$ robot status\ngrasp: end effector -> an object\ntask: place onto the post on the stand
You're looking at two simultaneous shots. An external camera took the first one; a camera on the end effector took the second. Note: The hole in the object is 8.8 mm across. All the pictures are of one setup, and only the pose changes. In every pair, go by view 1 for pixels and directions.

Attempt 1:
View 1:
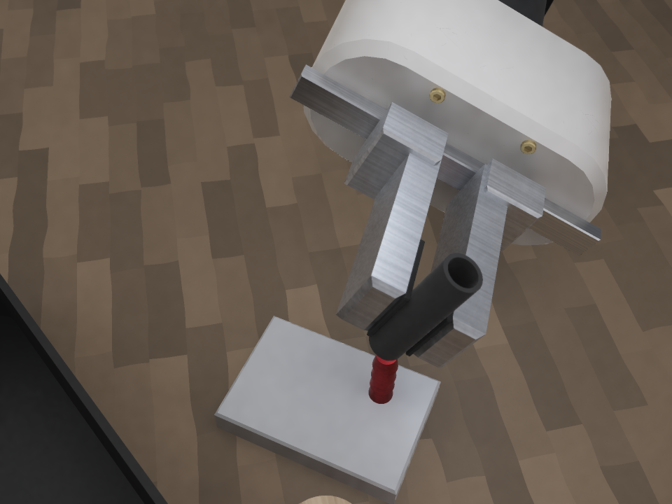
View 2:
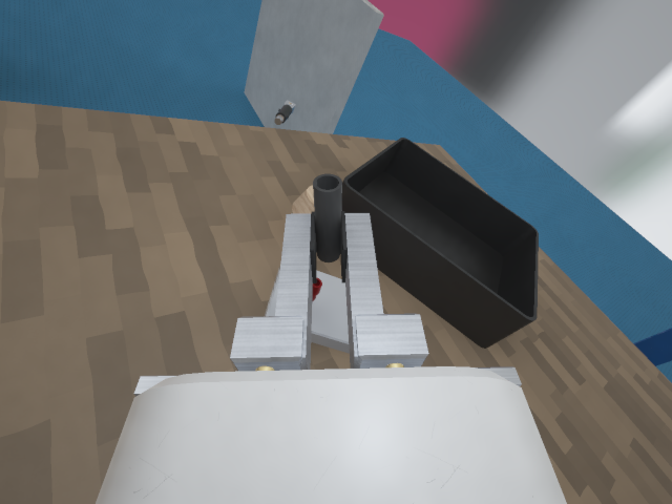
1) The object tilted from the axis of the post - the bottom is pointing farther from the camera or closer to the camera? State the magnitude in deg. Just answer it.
Farther, 0.9°

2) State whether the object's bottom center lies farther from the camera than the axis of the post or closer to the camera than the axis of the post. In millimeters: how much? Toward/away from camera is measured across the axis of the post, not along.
Closer, 5.9 mm

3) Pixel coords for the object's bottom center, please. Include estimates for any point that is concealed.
[385, 343]

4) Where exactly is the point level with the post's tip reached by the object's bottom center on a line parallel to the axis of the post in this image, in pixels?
[381, 371]

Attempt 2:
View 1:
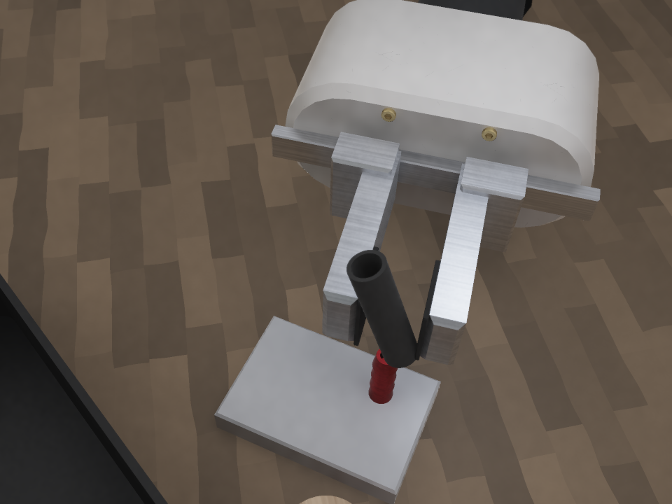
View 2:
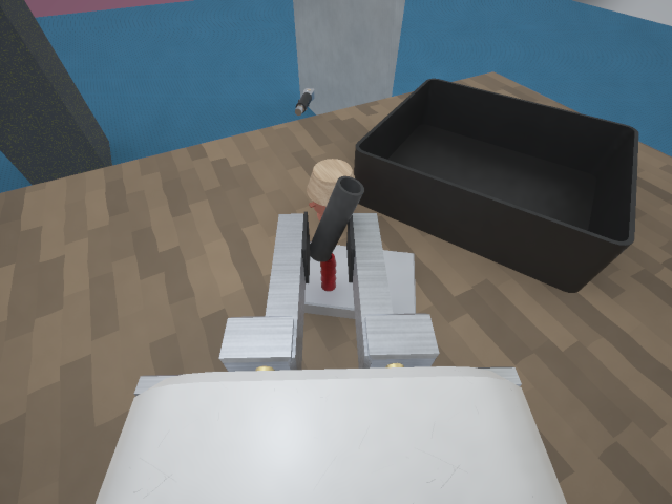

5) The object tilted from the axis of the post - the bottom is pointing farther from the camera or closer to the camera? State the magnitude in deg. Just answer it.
Closer, 0.4°

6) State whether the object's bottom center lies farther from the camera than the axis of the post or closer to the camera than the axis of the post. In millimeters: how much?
Closer, 0.1 mm

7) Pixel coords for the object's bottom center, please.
[401, 353]

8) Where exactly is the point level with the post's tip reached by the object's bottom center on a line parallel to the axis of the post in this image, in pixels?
[400, 358]

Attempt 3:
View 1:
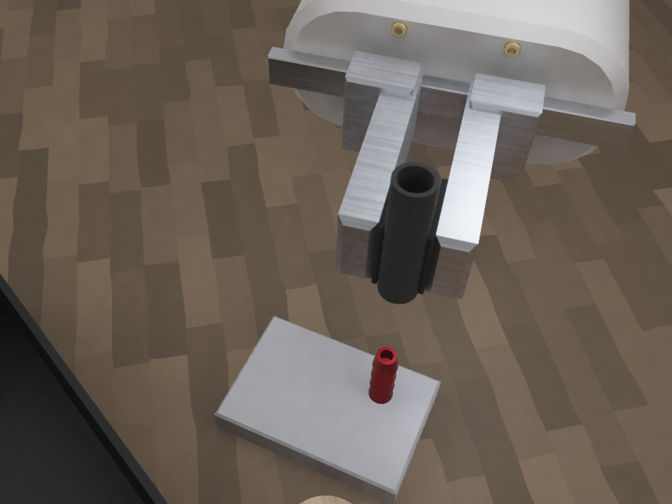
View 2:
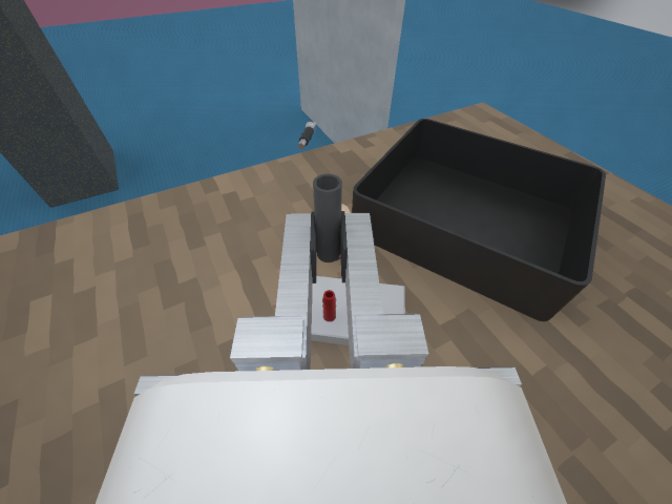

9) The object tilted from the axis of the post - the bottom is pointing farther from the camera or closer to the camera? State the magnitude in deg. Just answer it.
0.0°

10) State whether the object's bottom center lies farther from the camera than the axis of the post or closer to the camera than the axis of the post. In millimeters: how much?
0.0 mm

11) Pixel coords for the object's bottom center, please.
[397, 288]

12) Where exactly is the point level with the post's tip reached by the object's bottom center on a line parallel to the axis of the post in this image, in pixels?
[386, 355]

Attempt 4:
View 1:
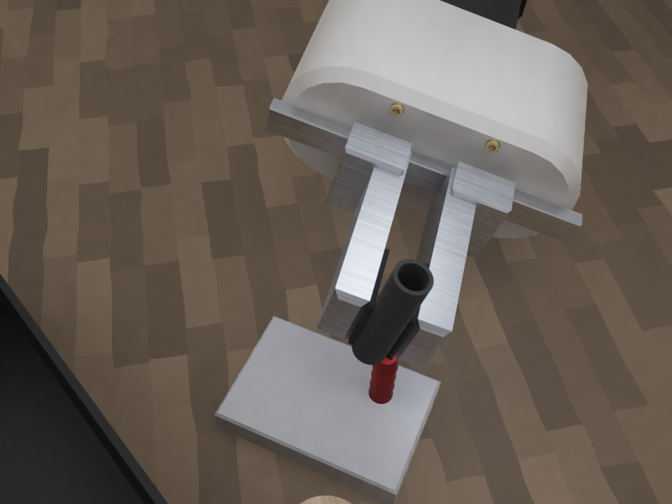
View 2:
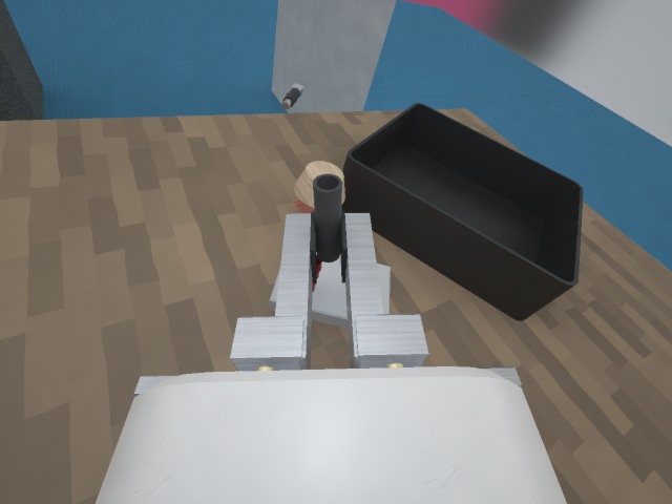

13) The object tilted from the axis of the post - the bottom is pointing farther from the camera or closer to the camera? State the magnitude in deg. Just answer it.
Farther, 2.0°

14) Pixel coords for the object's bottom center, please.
[368, 348]

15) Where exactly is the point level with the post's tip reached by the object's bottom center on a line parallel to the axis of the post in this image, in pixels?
[368, 355]
